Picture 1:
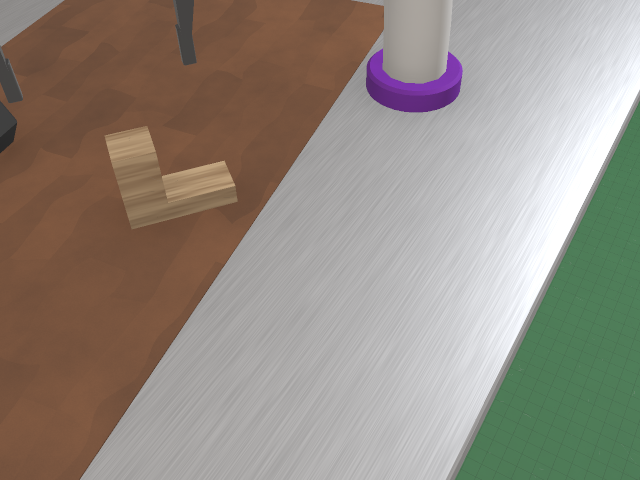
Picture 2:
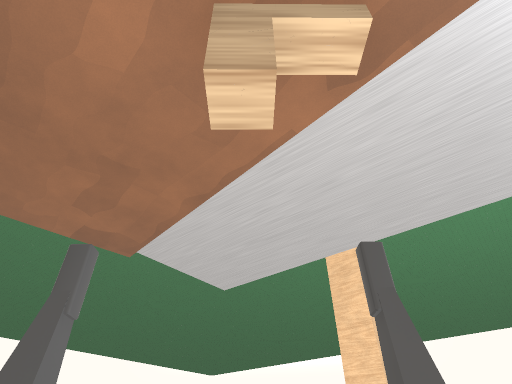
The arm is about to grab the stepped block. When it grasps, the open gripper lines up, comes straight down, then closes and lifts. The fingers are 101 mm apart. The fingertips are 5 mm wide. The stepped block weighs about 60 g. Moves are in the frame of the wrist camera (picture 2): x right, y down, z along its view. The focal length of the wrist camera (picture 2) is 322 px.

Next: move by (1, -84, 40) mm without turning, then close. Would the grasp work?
Yes.

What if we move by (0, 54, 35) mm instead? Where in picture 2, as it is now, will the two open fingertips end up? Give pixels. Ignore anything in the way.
(131, 343) and (334, 341)

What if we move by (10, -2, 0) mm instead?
(123, 242) and (383, 240)

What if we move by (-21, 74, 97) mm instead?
(135, 330) and (282, 328)

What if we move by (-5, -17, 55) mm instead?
(136, 200) and (316, 198)

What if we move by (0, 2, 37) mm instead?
(133, 239) and (333, 237)

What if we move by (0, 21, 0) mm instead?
(96, 301) and (357, 298)

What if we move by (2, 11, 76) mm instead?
(161, 244) and (322, 243)
